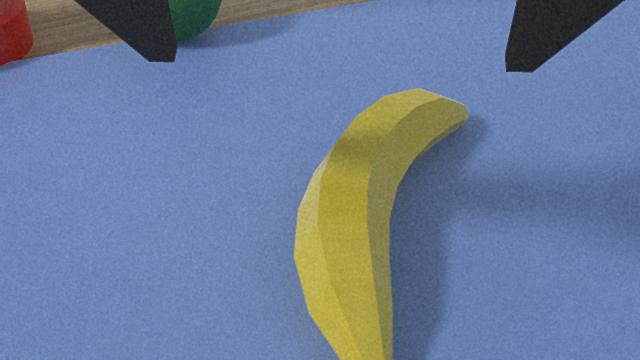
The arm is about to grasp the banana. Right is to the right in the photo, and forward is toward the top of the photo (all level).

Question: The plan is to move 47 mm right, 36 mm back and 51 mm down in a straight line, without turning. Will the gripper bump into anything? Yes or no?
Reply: Yes
